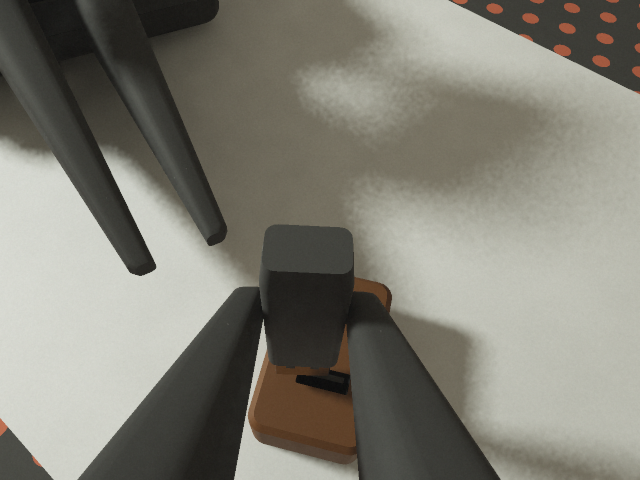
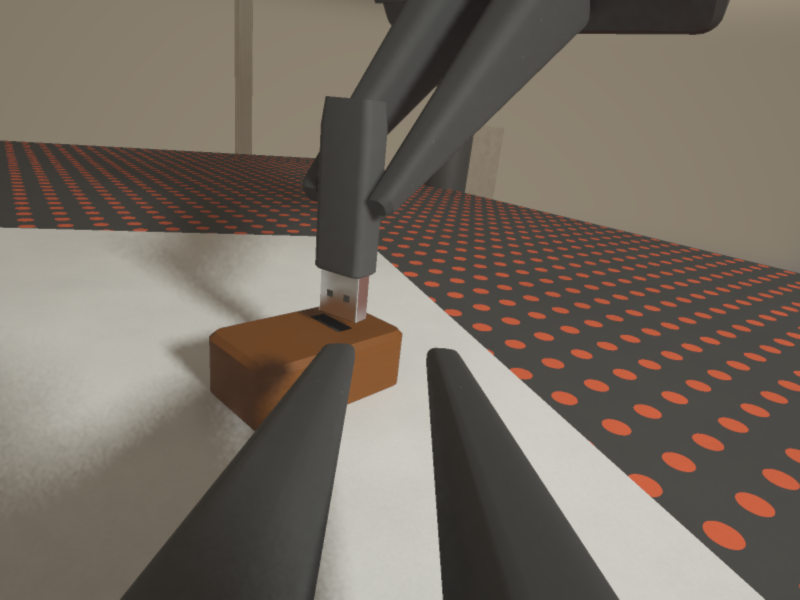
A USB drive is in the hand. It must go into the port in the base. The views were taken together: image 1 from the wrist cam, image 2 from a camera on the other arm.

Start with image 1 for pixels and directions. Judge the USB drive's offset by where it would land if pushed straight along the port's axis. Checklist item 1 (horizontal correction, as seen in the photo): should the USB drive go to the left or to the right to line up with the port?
Right

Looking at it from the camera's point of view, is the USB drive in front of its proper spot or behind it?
behind

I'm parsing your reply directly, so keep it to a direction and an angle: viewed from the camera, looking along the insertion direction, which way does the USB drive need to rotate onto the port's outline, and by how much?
clockwise 12°

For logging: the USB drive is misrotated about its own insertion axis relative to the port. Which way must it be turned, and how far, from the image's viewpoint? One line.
clockwise 12 degrees

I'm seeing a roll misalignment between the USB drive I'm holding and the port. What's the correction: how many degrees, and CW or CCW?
12° CW
